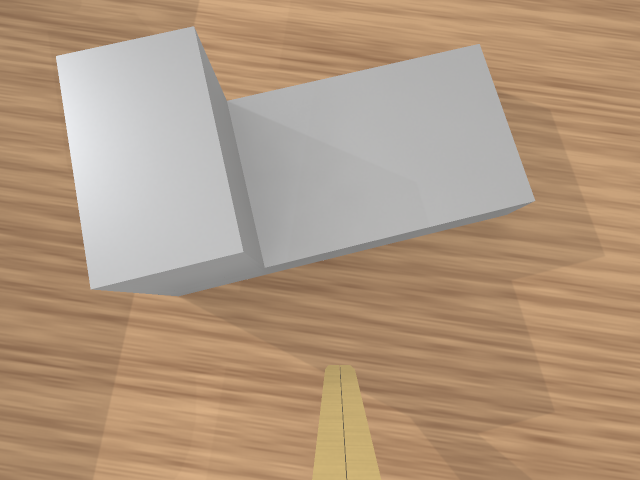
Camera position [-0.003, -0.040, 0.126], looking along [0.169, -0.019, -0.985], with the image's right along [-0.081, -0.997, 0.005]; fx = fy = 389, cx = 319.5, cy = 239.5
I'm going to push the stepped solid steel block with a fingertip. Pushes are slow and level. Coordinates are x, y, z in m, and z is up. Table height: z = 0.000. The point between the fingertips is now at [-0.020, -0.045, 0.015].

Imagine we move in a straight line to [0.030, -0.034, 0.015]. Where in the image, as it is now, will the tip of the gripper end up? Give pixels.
[289, 196]

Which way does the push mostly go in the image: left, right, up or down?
up

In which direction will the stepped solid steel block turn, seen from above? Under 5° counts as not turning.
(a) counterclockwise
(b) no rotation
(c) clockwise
b

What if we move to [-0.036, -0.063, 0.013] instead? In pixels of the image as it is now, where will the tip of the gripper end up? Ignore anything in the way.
[410, 425]
